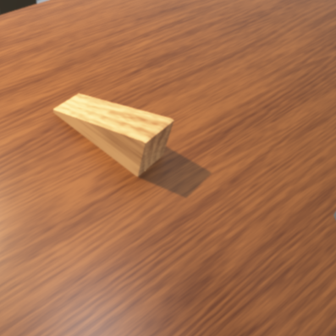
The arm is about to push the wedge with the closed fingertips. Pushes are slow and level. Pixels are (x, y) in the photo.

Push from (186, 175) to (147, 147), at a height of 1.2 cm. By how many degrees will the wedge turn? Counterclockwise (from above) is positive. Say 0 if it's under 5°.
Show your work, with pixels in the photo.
In the photo, it goes mostly left.
The center of mass is at (117, 129).
The push's line passes through the center of mass.
Pushing left, through the center of mass, slides it with almost no turn.
Answer: 0
